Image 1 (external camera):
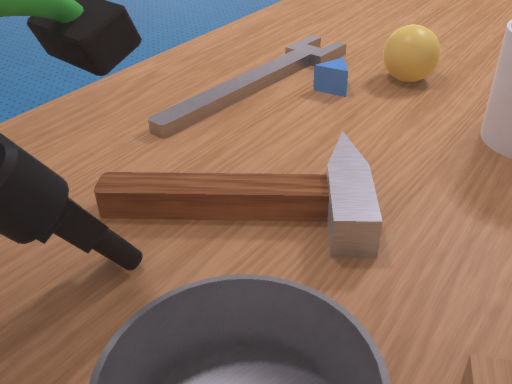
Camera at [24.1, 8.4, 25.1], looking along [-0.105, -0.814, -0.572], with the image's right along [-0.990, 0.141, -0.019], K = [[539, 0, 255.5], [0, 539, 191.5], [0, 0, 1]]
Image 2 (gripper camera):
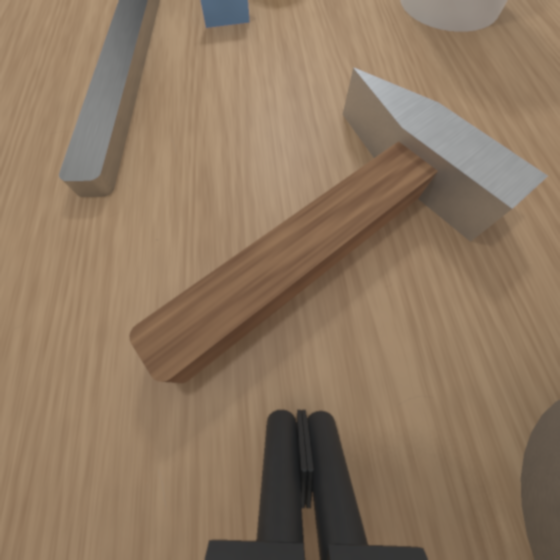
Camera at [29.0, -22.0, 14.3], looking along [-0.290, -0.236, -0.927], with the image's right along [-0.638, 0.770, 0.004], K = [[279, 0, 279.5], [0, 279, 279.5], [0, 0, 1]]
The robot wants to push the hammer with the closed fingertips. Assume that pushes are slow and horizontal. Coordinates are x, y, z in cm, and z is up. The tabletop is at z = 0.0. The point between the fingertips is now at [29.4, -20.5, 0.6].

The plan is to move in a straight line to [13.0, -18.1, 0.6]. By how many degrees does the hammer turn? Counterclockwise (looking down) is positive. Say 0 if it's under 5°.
23
